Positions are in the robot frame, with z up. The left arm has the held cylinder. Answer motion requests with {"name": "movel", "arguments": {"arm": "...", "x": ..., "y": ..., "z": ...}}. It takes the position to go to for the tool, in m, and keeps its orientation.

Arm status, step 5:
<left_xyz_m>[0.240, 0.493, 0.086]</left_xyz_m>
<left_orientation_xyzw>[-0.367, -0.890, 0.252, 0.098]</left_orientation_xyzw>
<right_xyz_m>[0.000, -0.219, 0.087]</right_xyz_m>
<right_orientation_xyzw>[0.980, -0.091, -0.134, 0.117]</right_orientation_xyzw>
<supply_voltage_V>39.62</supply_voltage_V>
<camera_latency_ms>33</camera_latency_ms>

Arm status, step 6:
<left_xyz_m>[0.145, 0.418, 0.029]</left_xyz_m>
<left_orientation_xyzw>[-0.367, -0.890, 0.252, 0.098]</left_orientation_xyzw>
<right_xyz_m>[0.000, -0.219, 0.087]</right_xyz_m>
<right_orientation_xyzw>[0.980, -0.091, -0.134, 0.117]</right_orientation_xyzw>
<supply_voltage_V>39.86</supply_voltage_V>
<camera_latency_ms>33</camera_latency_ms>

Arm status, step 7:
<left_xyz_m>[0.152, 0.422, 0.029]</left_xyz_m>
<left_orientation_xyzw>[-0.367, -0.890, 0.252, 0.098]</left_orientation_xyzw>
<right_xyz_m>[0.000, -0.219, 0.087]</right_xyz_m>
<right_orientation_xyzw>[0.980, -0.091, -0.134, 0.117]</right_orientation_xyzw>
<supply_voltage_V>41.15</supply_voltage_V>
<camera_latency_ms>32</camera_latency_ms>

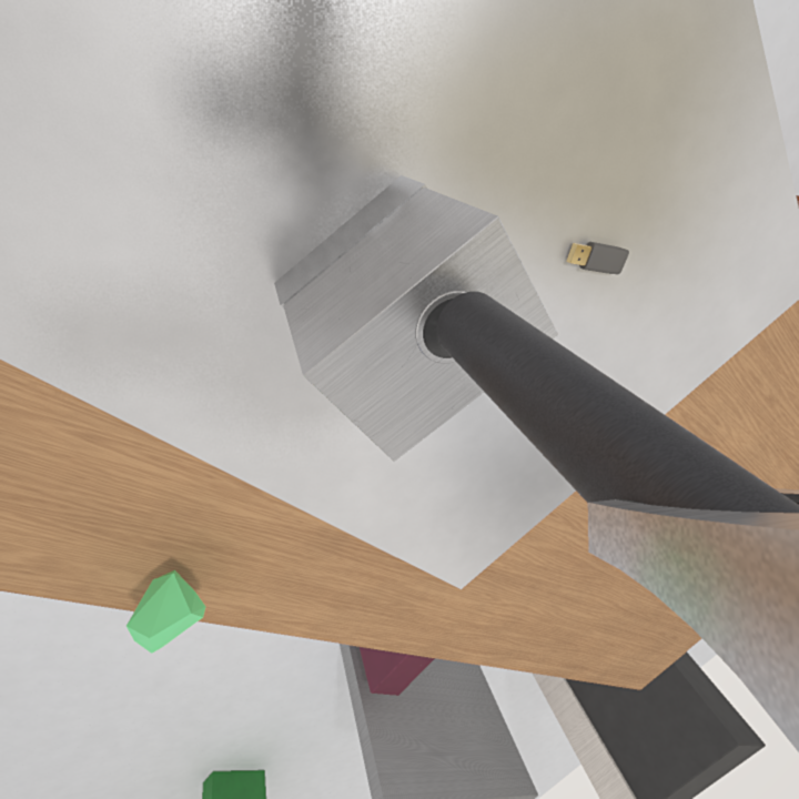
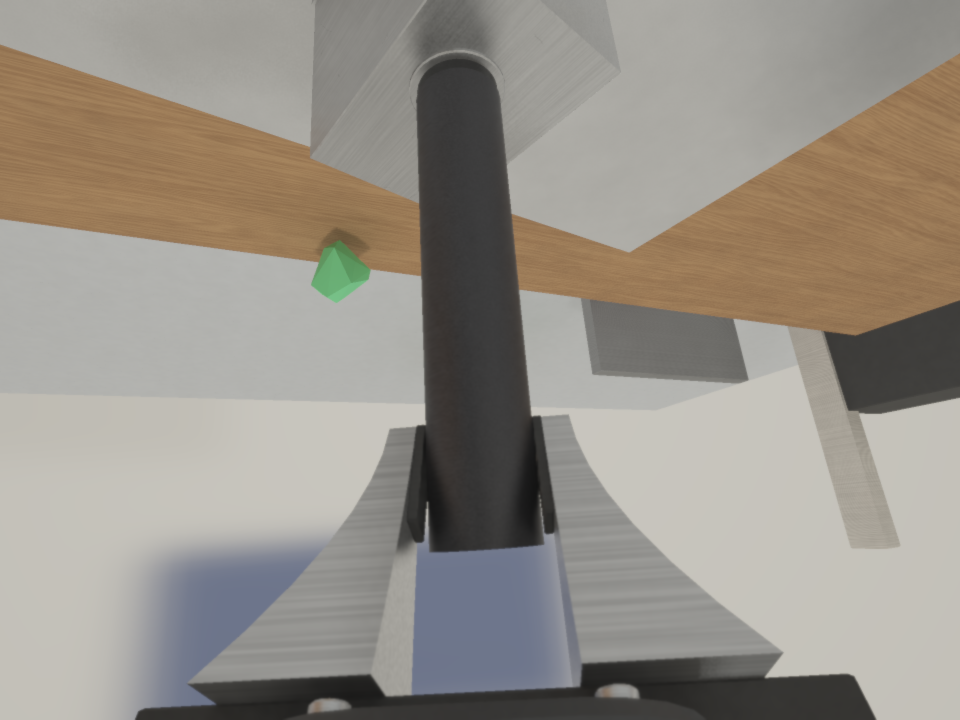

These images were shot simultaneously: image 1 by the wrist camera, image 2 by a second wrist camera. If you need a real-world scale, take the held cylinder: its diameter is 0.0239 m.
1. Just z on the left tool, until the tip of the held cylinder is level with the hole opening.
{"name": "movel", "arguments": {"arm": "left", "x": 0.152, "y": 0.422, "z": 0.019}}
